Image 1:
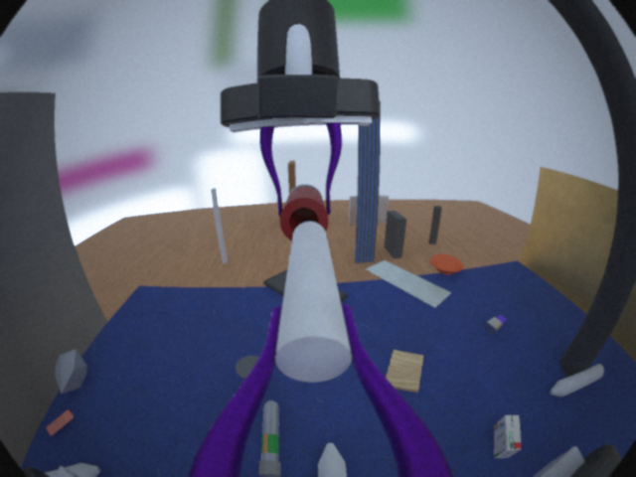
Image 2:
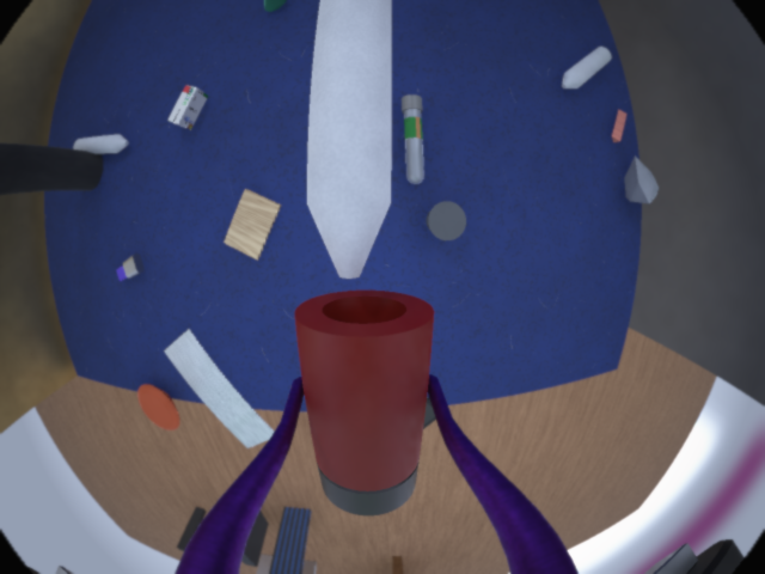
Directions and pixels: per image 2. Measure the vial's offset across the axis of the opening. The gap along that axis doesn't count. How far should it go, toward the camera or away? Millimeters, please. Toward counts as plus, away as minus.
+2.2 mm
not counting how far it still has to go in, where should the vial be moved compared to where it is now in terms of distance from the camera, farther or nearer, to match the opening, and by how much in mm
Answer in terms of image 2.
nearer, 2.2 mm
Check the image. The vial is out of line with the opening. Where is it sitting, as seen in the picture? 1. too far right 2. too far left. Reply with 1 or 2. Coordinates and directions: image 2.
2
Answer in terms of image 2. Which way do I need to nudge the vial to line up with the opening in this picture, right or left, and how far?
Right, 3.5 mm
